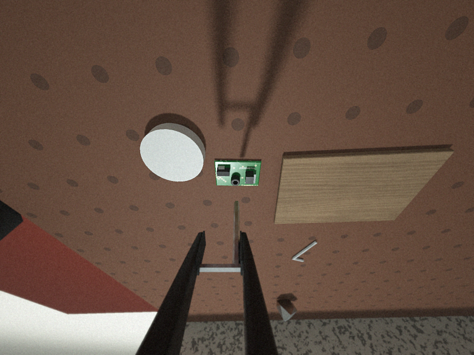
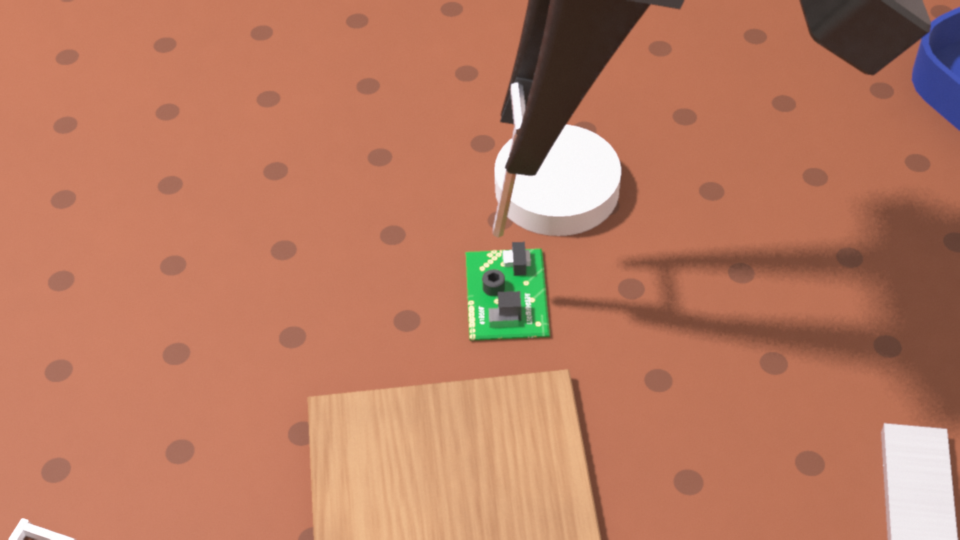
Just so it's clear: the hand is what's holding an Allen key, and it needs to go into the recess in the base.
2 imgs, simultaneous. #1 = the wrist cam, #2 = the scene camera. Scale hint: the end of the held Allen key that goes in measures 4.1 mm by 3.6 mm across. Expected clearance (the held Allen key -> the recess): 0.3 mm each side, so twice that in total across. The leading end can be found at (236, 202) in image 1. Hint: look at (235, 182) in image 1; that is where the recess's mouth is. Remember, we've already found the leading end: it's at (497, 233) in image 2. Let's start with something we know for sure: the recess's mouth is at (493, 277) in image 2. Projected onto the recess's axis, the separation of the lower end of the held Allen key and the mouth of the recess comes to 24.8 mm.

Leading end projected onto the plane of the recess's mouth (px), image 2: (498, 279)
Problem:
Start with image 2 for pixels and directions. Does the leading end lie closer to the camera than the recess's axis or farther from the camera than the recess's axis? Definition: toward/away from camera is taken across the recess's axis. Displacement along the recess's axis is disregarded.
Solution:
Closer
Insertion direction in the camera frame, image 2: [0.02, 0.63, 0.77]
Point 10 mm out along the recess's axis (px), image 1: (235, 190)
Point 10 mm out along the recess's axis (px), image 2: (493, 259)
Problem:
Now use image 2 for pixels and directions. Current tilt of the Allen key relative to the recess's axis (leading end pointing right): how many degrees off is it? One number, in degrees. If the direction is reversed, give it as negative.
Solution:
-8.8
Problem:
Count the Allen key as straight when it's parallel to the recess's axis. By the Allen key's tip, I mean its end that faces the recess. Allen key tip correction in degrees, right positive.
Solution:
8.8
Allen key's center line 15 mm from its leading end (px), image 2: (504, 204)
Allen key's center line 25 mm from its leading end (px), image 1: (236, 227)
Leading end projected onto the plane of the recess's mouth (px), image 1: (236, 181)
